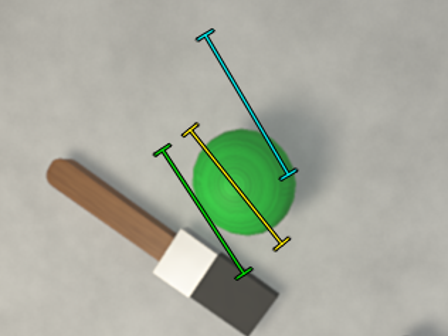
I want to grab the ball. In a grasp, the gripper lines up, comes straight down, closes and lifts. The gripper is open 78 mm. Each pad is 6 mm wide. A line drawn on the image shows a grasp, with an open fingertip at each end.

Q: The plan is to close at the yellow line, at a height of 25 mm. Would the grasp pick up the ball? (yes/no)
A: yes
